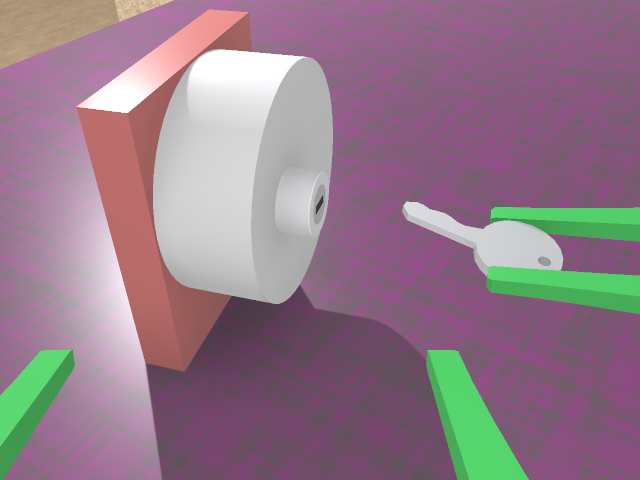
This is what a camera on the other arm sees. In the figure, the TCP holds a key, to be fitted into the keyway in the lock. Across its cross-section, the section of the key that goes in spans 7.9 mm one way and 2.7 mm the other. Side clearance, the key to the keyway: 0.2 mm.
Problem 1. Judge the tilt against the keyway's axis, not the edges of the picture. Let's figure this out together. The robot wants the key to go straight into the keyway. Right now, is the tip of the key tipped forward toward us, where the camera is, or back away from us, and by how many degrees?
Back away from us, 4.5 degrees.

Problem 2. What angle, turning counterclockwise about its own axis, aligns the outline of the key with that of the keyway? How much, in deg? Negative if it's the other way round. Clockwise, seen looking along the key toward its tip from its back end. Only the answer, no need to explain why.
-6.4

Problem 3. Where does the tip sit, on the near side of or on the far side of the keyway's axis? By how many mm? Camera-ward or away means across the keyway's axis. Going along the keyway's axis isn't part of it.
2.5 mm to the far side

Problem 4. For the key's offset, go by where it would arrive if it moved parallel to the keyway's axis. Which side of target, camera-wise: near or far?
Far.

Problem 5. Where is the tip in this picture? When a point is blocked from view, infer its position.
(404, 206)

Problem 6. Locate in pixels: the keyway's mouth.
(319, 204)

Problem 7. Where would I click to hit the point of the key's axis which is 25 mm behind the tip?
(474, 236)

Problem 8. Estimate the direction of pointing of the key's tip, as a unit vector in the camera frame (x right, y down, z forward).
[-0.86, -0.40, 0.31]

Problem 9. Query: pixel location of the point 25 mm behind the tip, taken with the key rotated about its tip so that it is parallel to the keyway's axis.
(480, 217)

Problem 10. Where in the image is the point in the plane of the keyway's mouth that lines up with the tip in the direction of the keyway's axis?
(322, 194)
